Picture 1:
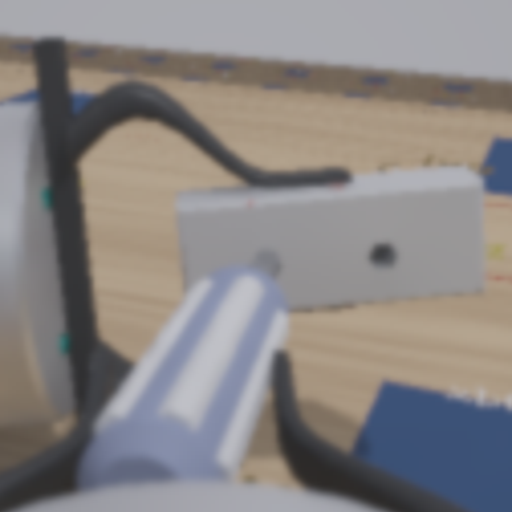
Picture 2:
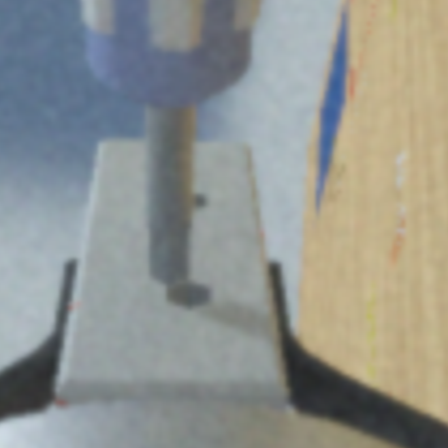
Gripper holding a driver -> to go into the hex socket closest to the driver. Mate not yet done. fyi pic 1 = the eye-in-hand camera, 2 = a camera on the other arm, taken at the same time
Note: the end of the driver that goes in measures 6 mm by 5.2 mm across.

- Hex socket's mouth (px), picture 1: [266, 266]
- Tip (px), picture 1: [267, 260]
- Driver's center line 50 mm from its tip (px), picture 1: [221, 348]
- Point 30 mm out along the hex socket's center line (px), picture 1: [278, 313]
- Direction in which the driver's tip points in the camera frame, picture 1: [0.20, -0.19, 0.96]
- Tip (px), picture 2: [169, 271]
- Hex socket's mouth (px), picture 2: [188, 294]
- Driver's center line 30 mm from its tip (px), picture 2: [170, 77]
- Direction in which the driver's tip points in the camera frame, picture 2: [-0.01, 0.84, 0.54]
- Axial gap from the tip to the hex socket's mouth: 3.3 mm
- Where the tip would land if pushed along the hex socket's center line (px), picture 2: [169, 293]
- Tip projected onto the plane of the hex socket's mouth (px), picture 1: [266, 255]
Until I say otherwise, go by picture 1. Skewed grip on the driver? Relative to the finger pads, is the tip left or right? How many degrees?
Right, 13°
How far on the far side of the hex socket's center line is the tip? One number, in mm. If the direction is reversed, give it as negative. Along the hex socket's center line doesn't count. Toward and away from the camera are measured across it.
-2.4
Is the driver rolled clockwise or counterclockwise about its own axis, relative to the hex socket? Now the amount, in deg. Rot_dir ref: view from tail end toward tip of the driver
Hard to tell from this view: somewhere between 26° clockwise and 10° counterclockwise. A closer look or another angle would help.
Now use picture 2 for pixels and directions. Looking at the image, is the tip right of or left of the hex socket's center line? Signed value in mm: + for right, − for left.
-2.5
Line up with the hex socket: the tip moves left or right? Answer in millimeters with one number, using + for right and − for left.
2.5
